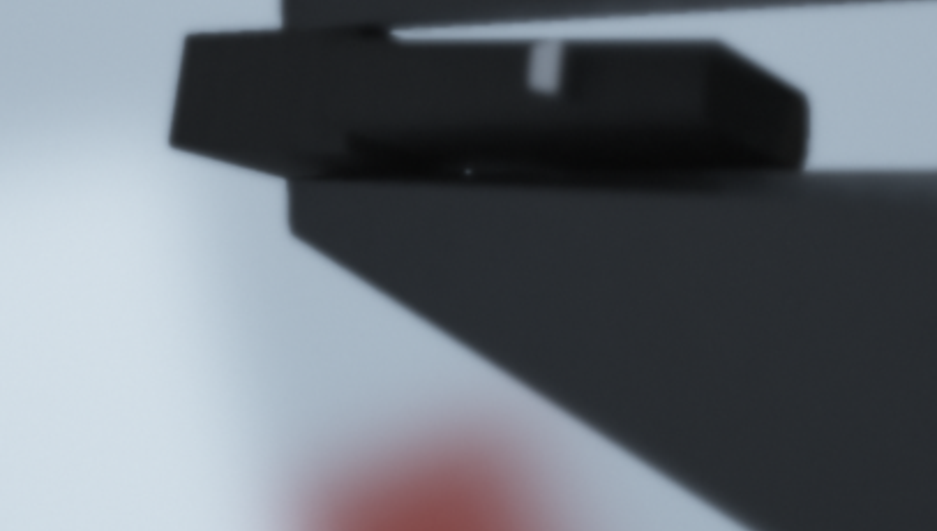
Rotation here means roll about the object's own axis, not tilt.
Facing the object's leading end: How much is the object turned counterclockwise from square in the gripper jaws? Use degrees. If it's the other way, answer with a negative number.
14
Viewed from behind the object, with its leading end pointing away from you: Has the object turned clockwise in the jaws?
Yes
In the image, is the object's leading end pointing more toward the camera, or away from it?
Away
